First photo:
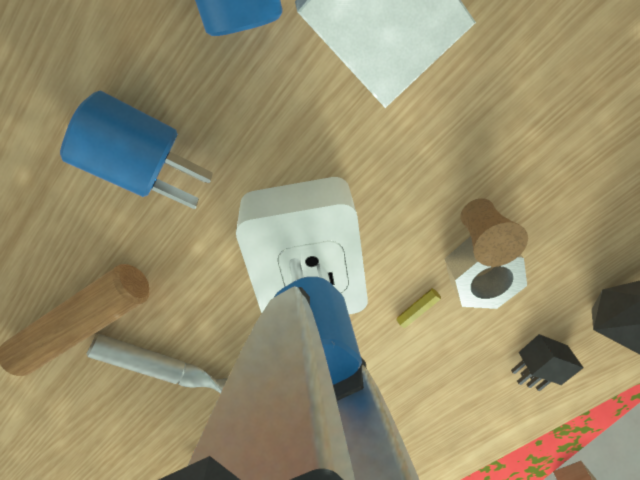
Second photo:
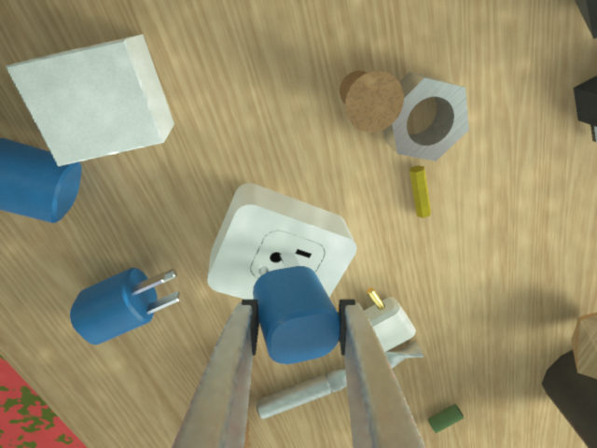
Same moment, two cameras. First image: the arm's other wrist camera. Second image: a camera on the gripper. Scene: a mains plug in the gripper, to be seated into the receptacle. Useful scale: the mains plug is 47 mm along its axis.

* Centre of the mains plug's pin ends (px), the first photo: [302, 268]
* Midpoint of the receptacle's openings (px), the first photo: [314, 272]
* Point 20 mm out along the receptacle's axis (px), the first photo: [317, 304]
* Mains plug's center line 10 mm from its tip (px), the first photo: [306, 286]
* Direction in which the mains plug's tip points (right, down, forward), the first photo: [-0.17, -0.66, 0.73]
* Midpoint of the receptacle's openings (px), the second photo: [287, 261]
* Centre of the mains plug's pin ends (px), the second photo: [276, 267]
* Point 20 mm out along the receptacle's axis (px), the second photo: [292, 287]
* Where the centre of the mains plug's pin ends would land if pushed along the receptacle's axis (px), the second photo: [275, 266]
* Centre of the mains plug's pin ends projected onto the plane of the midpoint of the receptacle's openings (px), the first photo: [302, 266]
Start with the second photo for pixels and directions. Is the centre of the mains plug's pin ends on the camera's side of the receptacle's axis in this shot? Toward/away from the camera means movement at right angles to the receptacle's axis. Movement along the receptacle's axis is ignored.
No
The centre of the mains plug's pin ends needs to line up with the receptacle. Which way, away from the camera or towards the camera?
Towards
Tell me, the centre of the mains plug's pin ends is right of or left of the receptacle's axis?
Left
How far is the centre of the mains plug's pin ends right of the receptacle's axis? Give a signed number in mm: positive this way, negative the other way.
-5.8
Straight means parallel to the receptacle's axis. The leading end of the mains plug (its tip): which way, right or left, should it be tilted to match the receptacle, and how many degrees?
Right, 9°
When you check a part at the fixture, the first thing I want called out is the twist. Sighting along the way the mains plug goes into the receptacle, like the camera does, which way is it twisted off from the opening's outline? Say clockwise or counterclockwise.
counterclockwise
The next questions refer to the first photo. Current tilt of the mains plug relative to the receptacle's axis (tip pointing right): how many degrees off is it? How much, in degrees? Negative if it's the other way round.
-5
